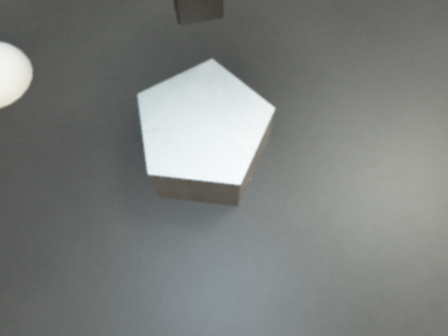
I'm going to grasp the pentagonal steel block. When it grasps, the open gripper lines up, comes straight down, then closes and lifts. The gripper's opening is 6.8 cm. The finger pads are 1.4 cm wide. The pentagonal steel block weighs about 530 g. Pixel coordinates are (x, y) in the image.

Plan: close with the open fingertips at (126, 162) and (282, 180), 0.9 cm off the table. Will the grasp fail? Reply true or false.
false
